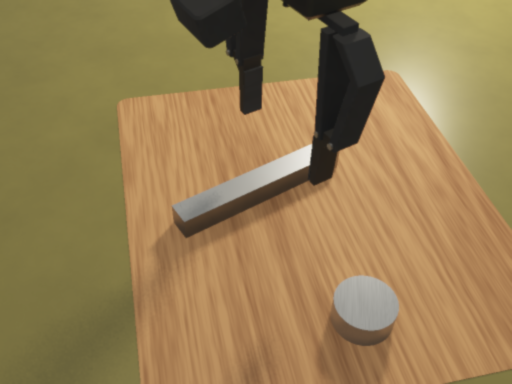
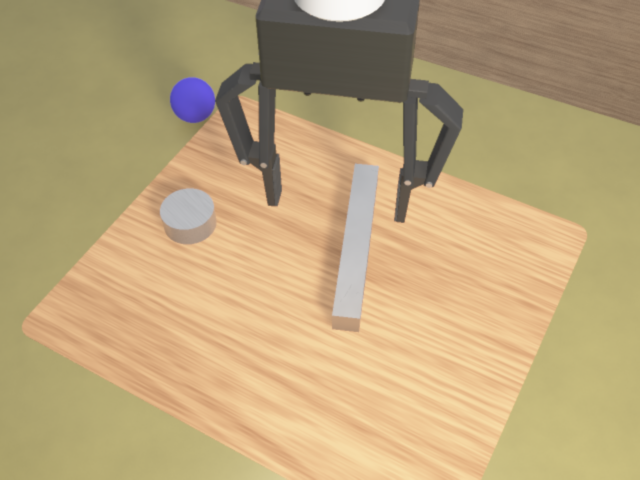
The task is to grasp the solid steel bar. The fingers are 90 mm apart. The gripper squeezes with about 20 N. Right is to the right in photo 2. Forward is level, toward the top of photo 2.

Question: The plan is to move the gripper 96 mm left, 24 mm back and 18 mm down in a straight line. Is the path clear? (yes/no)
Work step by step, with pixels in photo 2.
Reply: Path of the gripper's tip: (337, 206) to (213, 245)
Height above the table: 66 mm to 48 mm
Nothing is in the way.
Answer: yes
